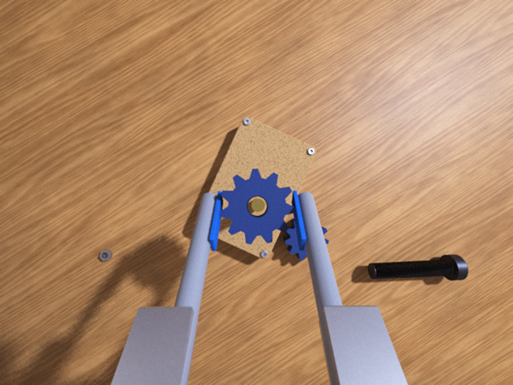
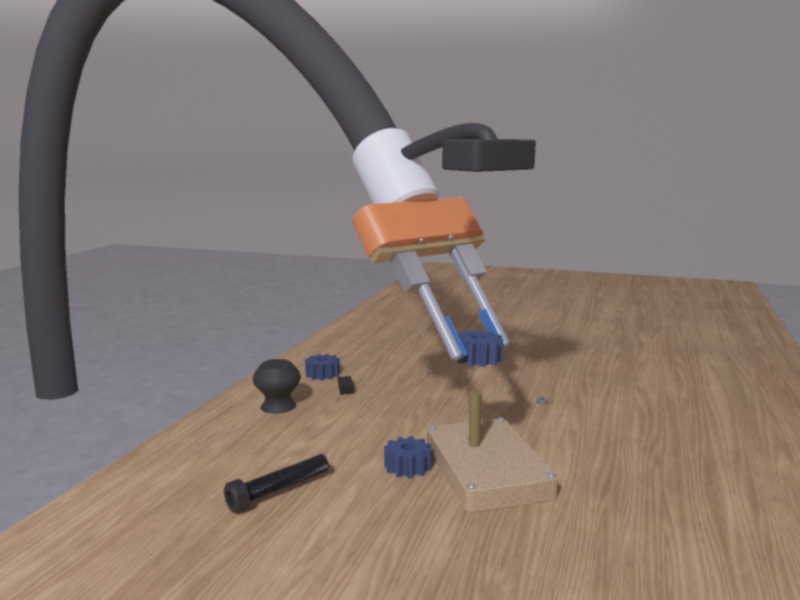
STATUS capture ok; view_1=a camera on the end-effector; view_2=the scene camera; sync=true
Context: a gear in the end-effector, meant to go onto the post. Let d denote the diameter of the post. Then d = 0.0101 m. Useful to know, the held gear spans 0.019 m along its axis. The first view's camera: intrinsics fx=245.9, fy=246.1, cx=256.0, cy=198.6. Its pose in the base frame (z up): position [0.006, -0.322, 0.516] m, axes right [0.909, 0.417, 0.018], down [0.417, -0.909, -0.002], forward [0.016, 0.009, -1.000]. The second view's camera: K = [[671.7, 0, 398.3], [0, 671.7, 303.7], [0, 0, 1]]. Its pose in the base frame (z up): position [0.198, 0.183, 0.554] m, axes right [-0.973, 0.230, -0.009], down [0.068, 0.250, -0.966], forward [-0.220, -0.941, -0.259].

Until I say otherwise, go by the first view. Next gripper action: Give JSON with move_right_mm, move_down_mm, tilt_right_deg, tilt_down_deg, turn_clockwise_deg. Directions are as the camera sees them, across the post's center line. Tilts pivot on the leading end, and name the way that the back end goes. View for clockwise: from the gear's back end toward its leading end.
{"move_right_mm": 1.3, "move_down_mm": 0.1, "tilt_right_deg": 1, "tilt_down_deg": 0, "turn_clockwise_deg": 0}
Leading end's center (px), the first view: (257, 206)
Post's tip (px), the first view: (258, 205)
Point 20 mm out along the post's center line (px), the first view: (258, 205)
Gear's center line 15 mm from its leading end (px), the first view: (257, 206)
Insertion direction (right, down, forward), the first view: [-0.02, 0.00, 1.00]
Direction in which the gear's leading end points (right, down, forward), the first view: [0.00, 0.01, 1.00]
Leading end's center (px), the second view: (477, 358)
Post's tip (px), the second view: (475, 392)
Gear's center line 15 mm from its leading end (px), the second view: (478, 341)
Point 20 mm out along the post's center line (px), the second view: (476, 370)
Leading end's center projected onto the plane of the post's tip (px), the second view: (476, 392)
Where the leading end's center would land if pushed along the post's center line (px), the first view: (256, 205)
